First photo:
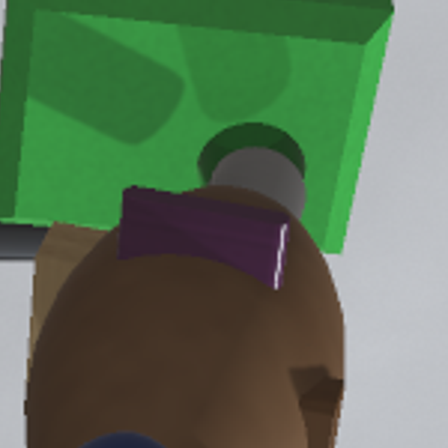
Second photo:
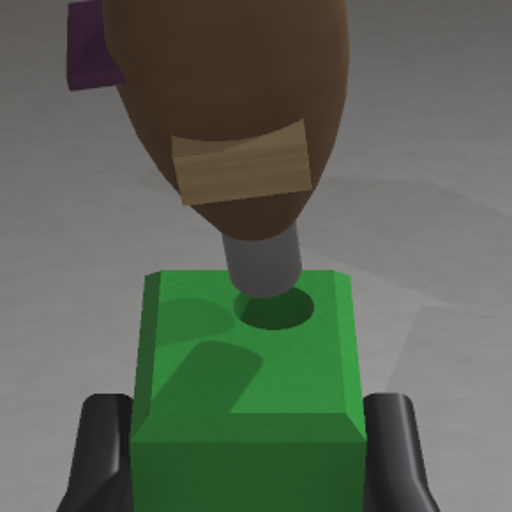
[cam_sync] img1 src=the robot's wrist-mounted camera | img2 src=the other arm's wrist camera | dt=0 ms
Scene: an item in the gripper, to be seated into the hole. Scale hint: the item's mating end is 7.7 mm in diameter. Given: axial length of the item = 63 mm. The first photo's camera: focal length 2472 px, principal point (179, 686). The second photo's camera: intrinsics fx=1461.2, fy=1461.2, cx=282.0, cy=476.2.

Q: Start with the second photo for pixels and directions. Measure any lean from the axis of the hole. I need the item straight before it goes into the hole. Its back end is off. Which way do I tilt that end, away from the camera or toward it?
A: Away from the camera.

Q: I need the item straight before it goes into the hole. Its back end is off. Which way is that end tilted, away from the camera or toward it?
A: Toward the camera.

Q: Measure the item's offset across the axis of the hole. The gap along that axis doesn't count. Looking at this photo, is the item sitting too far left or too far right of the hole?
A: It's sitting too far left.

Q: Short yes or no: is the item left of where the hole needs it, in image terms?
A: Yes

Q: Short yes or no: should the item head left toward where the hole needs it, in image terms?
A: No

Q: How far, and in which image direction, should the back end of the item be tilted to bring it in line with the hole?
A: 7° to the right

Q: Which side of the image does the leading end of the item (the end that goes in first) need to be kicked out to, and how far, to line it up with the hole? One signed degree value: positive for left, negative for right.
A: 7°
